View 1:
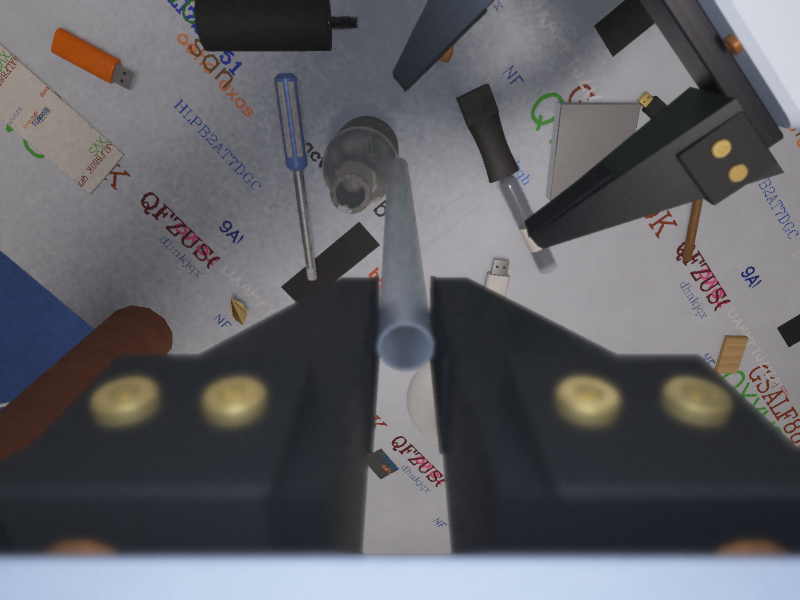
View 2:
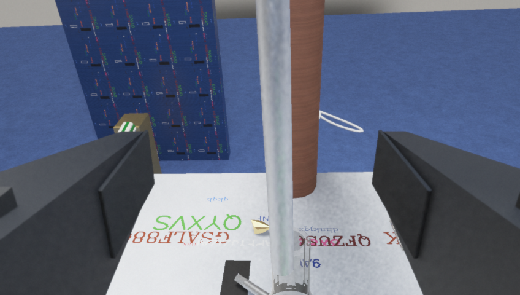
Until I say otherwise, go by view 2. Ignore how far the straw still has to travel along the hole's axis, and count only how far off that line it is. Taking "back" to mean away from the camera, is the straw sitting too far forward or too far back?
too far forward

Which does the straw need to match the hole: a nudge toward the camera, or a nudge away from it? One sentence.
It needs a nudge away from the camera.

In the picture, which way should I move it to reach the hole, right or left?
right

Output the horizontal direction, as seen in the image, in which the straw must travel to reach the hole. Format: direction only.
right

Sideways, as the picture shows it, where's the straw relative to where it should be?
Too far left
